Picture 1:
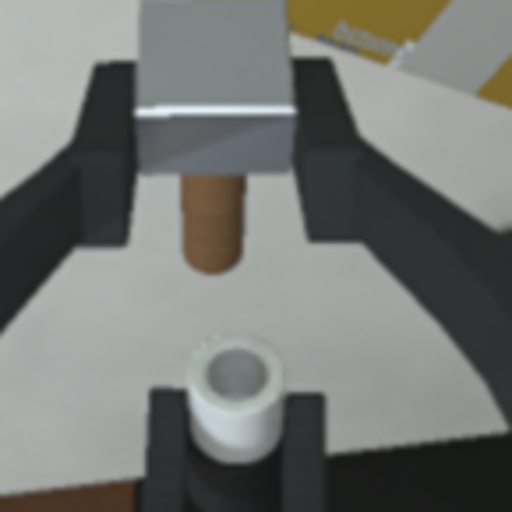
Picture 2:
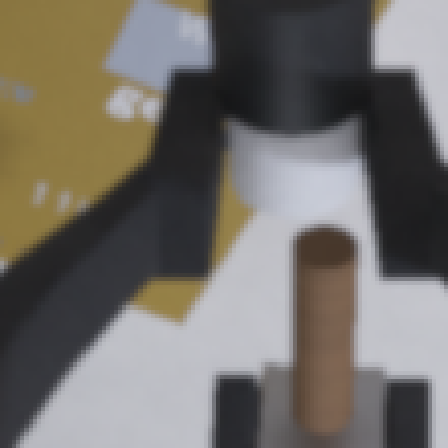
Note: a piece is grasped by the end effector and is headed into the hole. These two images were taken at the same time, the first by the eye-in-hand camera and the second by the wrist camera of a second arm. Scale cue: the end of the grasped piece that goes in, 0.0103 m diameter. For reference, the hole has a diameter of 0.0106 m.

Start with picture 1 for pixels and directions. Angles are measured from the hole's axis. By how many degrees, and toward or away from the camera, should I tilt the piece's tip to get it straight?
7.2 degrees, toward the camera.
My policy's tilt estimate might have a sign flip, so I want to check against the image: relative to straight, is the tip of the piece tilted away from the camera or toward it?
The tip is tilted away from the camera.
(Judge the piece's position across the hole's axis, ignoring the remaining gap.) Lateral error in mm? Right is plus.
-3.8 mm
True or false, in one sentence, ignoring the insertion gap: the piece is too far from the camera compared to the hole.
True, it is too far from the camera.
